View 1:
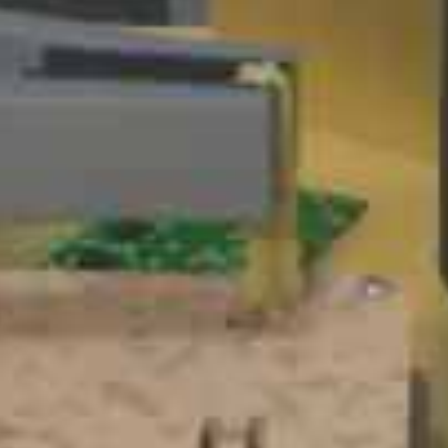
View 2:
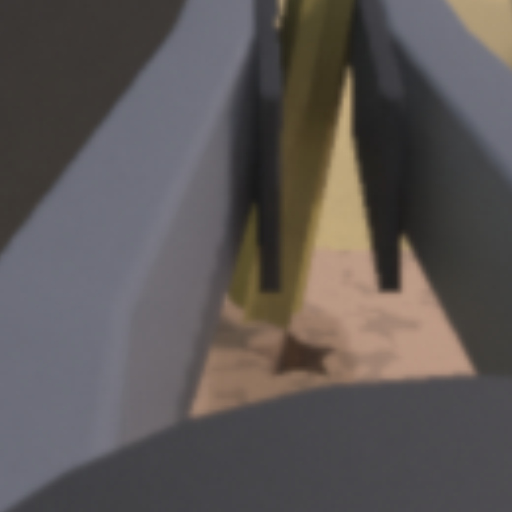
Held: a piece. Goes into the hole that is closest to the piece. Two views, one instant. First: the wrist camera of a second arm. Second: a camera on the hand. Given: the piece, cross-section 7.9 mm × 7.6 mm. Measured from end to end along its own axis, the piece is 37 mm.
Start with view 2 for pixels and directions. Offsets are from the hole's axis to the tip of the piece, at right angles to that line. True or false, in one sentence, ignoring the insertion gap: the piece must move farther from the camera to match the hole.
False, it must not move farther from the camera.

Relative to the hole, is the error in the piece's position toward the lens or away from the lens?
Away from the lens

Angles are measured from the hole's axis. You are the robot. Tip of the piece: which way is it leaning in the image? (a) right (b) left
b

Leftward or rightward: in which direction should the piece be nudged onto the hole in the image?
Rightward

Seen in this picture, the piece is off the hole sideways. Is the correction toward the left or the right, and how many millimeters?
Toward the right, 3 mm

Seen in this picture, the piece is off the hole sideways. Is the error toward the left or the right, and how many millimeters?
Toward the left, 3 mm
